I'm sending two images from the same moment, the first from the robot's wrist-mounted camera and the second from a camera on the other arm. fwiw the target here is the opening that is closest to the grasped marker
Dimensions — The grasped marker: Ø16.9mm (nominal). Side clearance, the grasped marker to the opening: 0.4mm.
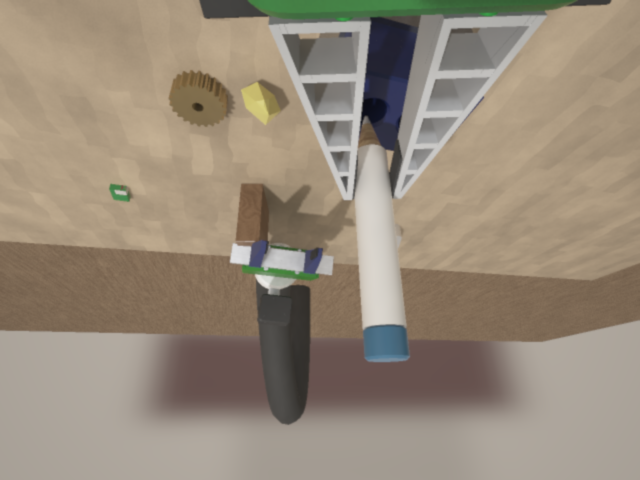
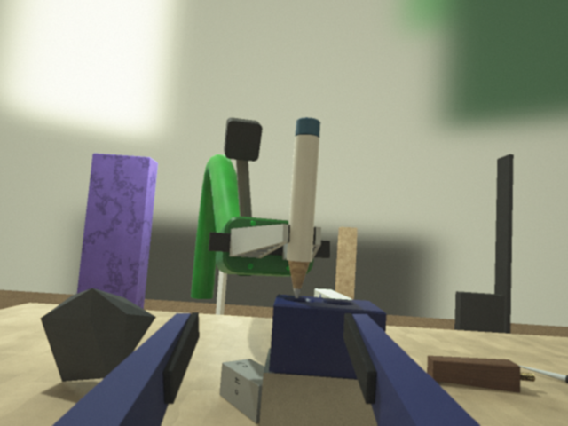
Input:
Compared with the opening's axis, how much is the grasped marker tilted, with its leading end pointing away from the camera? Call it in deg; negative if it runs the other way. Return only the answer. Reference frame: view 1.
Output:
-2
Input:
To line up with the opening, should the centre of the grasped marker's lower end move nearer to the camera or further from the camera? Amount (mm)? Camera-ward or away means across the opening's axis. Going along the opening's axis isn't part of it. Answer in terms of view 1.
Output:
0.6 mm nearer
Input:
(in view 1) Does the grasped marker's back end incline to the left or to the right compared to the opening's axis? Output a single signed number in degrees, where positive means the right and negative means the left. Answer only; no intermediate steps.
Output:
-1
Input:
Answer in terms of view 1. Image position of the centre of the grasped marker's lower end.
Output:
(366, 117)
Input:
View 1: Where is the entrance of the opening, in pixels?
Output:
(370, 113)
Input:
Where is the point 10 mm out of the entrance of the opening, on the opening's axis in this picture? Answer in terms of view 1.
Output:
(371, 128)
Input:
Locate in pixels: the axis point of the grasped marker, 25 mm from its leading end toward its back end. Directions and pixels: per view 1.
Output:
(369, 156)
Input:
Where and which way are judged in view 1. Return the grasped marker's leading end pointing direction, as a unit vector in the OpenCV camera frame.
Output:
[-0.01, -0.91, 0.41]
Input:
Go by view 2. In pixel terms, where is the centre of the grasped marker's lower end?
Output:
(296, 297)
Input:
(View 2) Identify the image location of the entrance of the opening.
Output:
(299, 299)
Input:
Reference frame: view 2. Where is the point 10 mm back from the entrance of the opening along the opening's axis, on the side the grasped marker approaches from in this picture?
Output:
(300, 284)
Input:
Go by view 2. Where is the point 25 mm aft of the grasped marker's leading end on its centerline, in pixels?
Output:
(299, 259)
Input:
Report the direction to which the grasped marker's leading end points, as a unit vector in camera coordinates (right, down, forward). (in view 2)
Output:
[-0.07, 1.00, -0.05]
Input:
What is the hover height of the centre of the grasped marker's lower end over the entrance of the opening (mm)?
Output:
1.4
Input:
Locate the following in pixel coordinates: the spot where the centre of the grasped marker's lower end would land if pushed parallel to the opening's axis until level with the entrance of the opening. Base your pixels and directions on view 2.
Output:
(296, 300)
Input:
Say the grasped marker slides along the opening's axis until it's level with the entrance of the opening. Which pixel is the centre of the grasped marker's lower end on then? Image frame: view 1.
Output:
(365, 115)
